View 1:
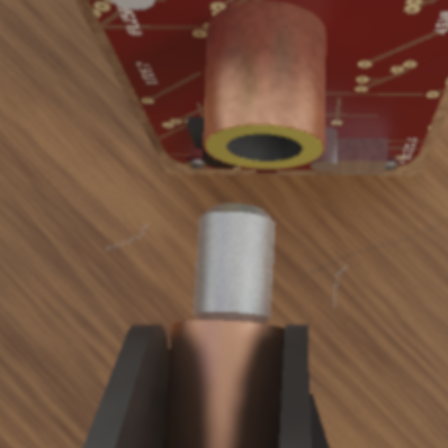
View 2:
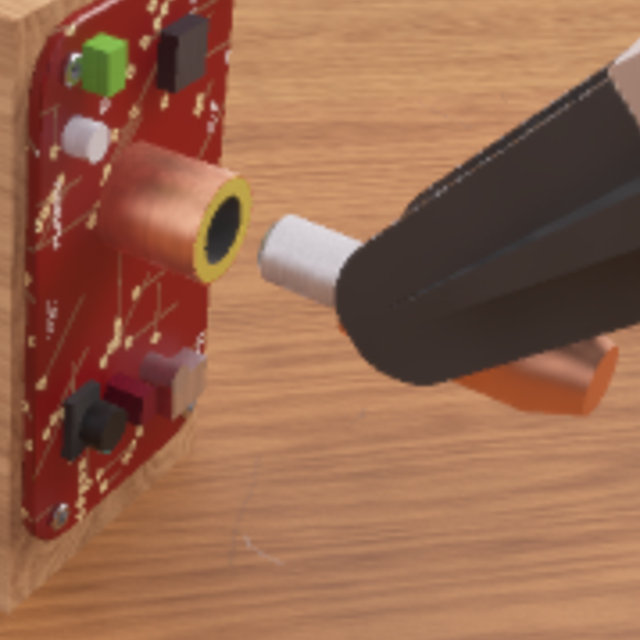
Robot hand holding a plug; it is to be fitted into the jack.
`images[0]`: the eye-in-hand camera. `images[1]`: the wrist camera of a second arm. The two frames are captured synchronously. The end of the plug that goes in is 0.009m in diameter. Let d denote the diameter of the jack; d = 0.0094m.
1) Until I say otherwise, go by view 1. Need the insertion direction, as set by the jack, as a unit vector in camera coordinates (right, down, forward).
[0.01, -0.99, 0.14]

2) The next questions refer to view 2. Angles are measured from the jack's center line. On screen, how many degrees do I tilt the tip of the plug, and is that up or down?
2°, down

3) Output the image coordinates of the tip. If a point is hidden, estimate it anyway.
(270, 244)

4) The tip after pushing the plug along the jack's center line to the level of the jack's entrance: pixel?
(212, 223)

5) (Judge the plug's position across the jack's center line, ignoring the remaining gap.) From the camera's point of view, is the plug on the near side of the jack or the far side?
The near side.

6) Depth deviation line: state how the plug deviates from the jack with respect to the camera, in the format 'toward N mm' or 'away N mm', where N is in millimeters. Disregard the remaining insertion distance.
toward 3.7 mm

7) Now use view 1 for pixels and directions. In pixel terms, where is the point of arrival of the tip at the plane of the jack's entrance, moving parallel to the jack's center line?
(239, 140)

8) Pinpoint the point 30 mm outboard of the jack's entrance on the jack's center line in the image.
(260, 392)

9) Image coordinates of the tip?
(237, 210)

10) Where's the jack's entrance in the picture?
(264, 148)

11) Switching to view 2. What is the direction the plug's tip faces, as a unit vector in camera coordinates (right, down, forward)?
[-0.82, -0.40, 0.41]

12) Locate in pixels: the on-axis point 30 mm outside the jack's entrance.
(429, 304)

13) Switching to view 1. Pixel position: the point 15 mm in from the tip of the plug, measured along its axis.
(230, 336)

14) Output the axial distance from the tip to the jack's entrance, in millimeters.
8.6

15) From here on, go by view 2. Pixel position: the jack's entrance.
(223, 230)

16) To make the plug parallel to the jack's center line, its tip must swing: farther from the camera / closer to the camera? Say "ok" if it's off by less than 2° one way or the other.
ok

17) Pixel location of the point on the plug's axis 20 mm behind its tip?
(408, 301)

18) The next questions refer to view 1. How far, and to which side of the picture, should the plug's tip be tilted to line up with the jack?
2° to the left
